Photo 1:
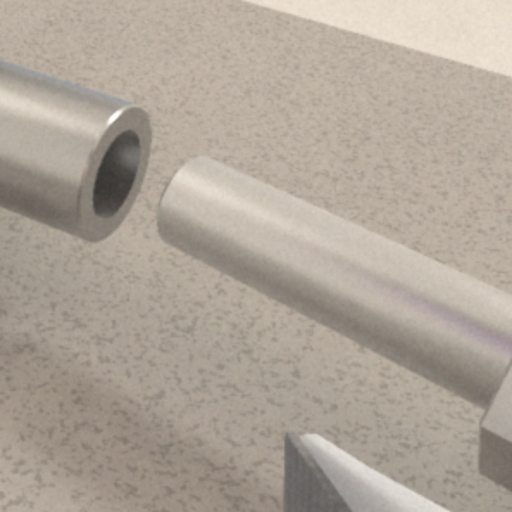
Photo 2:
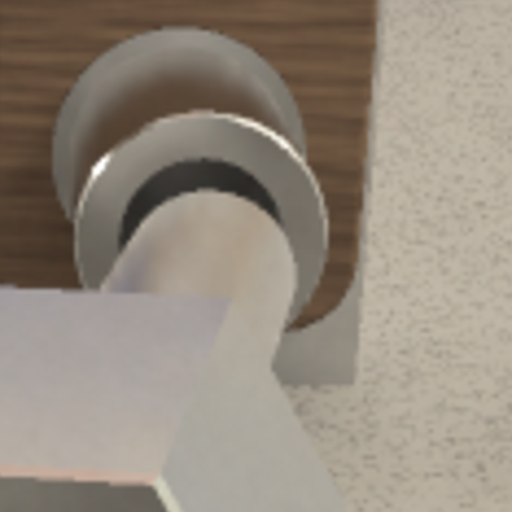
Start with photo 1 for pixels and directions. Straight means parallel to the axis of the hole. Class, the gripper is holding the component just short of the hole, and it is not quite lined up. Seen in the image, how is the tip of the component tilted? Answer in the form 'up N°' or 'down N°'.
up 6°
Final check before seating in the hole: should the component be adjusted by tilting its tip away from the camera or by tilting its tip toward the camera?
It should be adjusted by tilting its tip 9° toward the camera.
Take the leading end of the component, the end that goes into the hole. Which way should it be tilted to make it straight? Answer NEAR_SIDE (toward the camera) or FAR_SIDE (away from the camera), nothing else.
NEAR_SIDE
